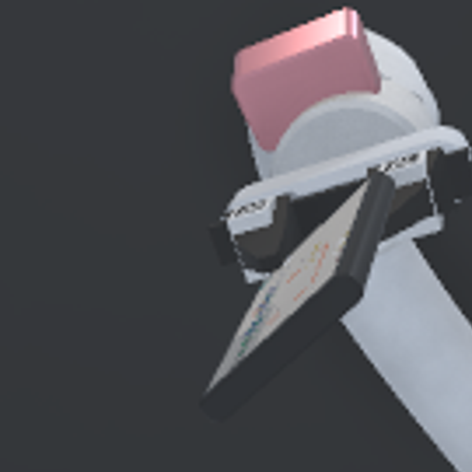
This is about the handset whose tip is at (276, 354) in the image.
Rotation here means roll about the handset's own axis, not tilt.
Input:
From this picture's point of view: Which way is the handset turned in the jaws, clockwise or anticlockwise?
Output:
anticlockwise

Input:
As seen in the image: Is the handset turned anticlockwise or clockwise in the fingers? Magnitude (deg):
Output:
anticlockwise, 28°

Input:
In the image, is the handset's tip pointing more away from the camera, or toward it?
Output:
toward

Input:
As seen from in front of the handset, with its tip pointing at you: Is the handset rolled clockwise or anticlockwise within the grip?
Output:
anticlockwise
